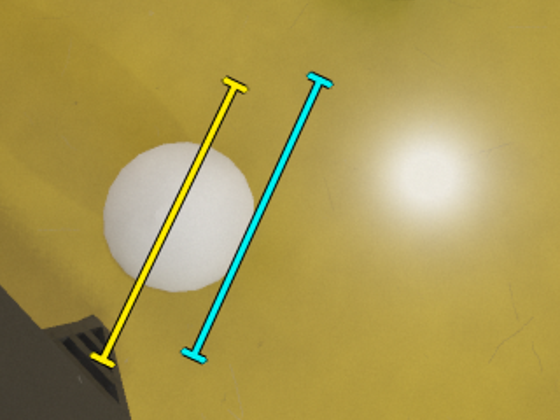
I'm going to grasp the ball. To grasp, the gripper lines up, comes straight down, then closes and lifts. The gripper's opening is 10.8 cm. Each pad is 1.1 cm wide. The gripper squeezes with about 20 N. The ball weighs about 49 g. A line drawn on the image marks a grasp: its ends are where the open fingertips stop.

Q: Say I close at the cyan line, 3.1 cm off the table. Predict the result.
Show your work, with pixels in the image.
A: Open fingertips: [193, 355] and [319, 80]
Way in: clear.
The fingers overlap it by 1.2 cm from their tips.
They only catch its edge, so the first finger pushes it aside.
Answer: A finger catches its edge, and pushes it aside.
